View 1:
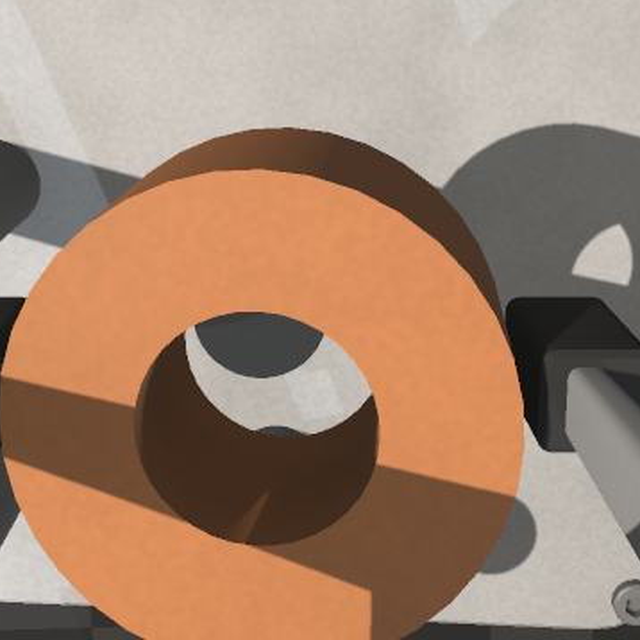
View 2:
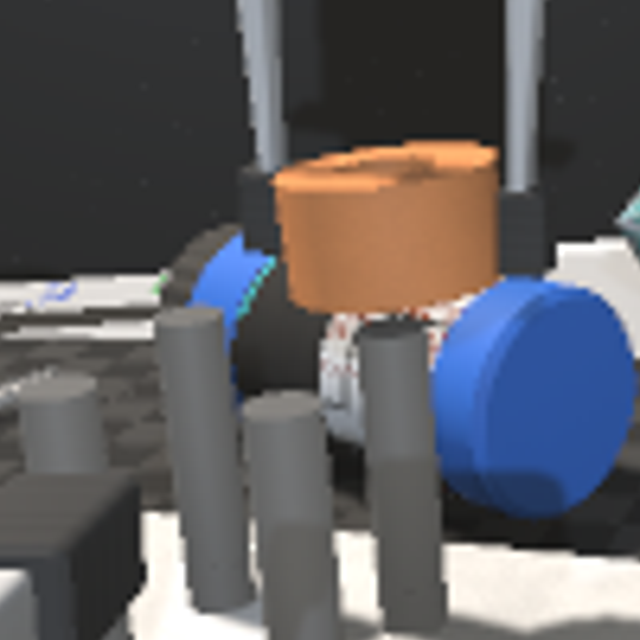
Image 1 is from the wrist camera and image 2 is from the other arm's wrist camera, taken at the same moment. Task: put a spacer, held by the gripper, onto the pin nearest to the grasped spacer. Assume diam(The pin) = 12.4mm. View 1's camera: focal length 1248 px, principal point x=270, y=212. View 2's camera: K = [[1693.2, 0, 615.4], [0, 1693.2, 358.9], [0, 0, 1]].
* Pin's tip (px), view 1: x=259, y=313
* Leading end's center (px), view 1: x=284, y=341
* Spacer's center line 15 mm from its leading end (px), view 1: x=264, y=404
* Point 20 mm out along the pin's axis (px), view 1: x=244, y=390
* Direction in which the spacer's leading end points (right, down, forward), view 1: [0.11, -0.20, 0.97]
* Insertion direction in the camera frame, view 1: [0.05, -0.21, 0.98]
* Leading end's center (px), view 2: x=401, y=283
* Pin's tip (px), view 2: x=390, y=327
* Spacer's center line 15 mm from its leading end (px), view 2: x=389, y=196
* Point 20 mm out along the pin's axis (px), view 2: x=381, y=213
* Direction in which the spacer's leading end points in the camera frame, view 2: [0.09, 0.95, 0.30]
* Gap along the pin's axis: 7.9 mm
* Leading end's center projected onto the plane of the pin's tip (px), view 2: x=404, y=328
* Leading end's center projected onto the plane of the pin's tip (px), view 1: x=288, y=314

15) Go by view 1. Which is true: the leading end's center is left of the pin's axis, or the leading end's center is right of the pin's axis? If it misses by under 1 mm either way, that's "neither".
Right

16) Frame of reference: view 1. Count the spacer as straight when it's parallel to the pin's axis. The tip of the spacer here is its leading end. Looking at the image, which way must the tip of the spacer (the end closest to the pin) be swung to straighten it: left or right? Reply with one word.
left
